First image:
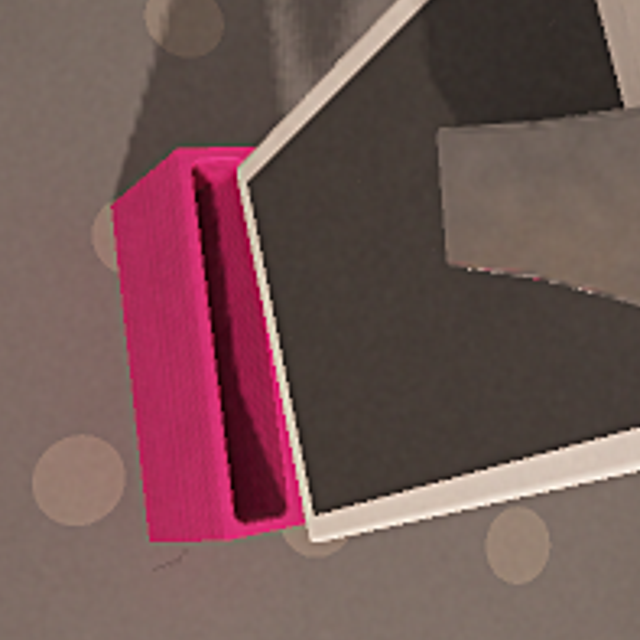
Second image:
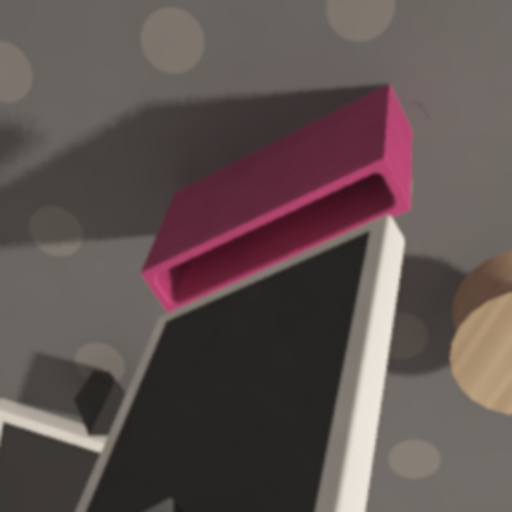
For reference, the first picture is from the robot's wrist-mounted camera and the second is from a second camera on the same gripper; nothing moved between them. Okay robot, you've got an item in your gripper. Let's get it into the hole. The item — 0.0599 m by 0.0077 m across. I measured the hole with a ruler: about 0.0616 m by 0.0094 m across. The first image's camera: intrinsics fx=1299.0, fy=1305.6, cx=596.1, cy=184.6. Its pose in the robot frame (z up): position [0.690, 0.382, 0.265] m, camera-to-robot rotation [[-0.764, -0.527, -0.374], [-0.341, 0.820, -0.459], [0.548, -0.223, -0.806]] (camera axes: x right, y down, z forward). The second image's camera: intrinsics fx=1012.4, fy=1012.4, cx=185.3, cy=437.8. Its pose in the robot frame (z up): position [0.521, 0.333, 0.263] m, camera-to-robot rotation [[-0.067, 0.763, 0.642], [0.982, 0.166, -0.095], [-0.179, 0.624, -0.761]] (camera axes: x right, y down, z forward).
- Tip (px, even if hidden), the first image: x=292, y=347
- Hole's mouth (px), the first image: x=240, y=335
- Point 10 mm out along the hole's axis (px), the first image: x=260, y=327
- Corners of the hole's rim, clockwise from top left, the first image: x=191, y=161, x=244, y=158, x=290, y=513, x=236, y=524
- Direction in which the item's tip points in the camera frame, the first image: [-0.52, 0.30, 0.80]
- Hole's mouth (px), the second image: x=268, y=242
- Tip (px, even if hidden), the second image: x=274, y=279
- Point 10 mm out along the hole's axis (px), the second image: x=263, y=263
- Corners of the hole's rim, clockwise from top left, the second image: x=152, y=276, x=379, y=170, x=396, y=205, x=172, y=306
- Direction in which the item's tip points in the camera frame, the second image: [0.23, -0.66, 0.71]
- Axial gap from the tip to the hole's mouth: 21.6 mm
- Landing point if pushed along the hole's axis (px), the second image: x=285, y=233
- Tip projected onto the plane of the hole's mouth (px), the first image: x=247, y=362
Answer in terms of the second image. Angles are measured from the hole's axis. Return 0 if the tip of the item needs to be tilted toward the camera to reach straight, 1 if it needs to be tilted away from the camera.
1
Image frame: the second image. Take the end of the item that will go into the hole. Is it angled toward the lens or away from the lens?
Toward the lens
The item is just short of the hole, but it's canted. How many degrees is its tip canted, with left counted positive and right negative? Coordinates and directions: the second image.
-3°
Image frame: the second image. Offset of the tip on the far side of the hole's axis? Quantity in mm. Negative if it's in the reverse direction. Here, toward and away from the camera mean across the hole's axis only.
-3.4
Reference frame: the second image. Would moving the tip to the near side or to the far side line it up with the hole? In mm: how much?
Far side, 3.4 mm
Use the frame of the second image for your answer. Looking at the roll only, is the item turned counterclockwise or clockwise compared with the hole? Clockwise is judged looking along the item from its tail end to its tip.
Counterclockwise
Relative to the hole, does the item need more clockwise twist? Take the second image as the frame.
Yes.
